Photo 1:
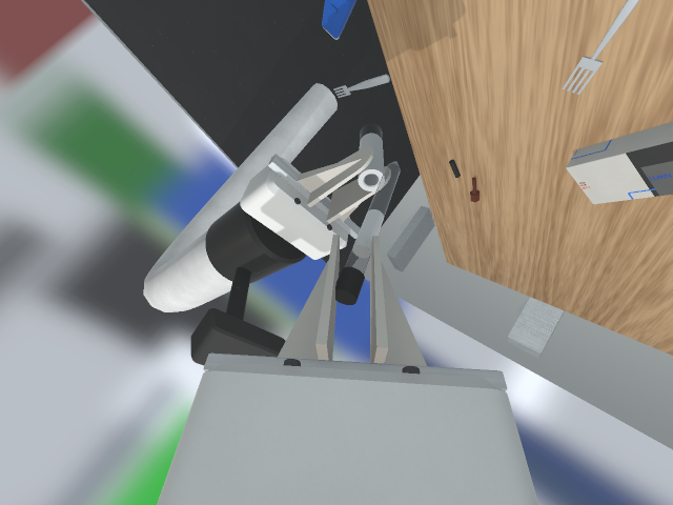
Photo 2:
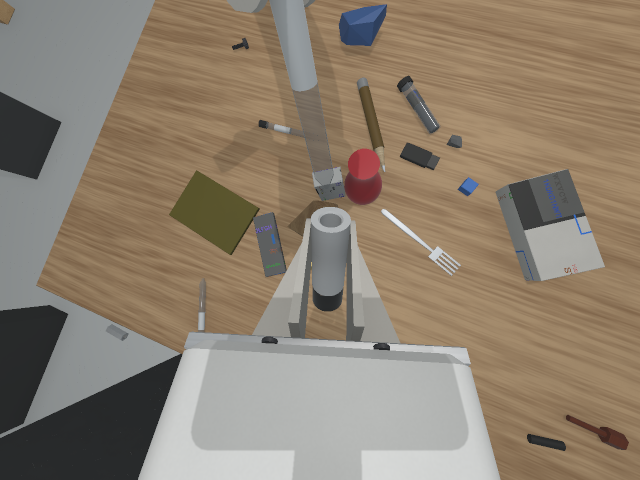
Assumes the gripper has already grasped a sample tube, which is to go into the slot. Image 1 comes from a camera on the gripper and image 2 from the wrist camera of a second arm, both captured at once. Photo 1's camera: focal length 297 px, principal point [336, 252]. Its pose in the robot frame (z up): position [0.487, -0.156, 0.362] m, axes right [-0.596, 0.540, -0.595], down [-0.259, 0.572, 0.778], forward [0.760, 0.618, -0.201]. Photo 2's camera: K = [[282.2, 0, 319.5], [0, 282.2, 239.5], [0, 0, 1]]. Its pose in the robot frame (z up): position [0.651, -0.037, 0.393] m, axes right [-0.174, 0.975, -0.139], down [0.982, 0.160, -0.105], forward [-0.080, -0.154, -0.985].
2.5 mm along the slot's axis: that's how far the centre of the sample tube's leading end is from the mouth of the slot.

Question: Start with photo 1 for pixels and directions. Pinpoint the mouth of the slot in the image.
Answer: [371, 180]

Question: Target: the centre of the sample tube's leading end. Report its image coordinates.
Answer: [395, 162]

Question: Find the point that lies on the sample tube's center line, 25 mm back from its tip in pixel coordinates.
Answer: [386, 187]

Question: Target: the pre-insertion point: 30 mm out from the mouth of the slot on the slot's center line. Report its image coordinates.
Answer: [371, 212]

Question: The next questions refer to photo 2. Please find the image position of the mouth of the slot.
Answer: [330, 219]

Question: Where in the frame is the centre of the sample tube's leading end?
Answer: [326, 187]

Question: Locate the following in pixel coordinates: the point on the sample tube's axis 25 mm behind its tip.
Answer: [317, 143]

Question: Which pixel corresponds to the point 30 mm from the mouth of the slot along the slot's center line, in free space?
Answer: [333, 154]

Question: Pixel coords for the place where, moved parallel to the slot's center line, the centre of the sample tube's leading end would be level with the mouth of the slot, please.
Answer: [326, 191]

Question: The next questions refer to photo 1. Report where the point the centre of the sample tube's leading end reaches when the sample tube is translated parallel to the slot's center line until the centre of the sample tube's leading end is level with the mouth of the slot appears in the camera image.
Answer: [395, 160]

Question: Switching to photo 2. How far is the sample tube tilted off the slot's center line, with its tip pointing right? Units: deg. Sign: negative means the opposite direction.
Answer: 9.8

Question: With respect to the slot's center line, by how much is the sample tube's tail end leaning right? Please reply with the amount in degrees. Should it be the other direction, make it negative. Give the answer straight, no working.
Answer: -9.8

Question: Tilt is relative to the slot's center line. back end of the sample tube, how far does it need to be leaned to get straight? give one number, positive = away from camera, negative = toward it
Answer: +11.7°

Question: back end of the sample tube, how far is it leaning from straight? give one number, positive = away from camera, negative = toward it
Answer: -11.7°

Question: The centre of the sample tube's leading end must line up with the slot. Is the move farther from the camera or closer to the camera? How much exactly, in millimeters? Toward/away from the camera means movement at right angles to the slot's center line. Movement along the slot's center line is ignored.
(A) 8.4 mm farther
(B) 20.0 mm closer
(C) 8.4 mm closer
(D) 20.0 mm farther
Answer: B

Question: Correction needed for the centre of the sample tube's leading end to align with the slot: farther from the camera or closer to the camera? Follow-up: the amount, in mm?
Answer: 20.0 mm closer
